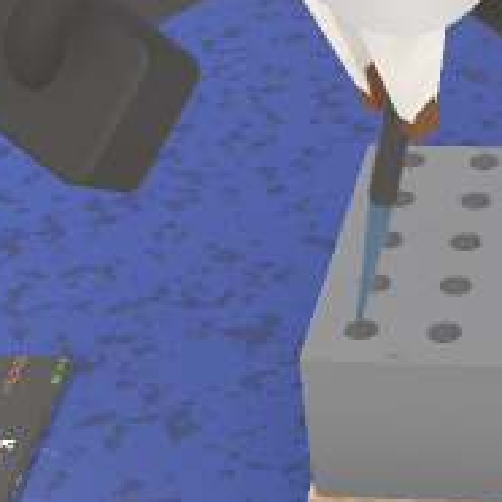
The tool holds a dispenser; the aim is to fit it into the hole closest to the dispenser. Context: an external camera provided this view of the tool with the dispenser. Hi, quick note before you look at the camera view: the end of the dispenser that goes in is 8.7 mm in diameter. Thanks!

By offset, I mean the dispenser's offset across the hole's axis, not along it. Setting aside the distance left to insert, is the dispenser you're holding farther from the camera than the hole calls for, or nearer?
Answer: Nearer
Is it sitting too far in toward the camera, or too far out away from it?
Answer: Too far in toward the camera
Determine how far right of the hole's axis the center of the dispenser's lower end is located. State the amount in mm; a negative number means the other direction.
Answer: -0.6
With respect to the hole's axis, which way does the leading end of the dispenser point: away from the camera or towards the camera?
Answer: away
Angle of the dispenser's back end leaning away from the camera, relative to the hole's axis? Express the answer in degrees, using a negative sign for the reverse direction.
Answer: -11
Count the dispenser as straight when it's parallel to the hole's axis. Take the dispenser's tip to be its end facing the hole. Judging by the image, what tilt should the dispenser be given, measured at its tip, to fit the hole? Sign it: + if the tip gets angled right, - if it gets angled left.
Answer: 11°
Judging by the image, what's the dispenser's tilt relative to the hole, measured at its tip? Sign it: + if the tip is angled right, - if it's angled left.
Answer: -11°
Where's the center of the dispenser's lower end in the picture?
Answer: (358,320)
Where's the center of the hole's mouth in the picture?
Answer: (361,329)
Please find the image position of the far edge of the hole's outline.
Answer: (360,319)
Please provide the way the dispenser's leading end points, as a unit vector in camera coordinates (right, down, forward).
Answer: [-0.17, 0.69, 0.71]
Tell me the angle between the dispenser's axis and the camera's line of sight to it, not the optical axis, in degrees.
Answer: 46
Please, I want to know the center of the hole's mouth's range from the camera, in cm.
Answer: 67.8 cm
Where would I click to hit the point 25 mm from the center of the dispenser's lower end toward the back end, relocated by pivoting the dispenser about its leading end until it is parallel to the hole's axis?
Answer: (352,255)
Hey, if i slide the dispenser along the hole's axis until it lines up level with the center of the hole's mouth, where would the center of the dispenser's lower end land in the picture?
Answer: (360,341)
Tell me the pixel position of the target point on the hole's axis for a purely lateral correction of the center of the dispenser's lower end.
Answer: (359,308)
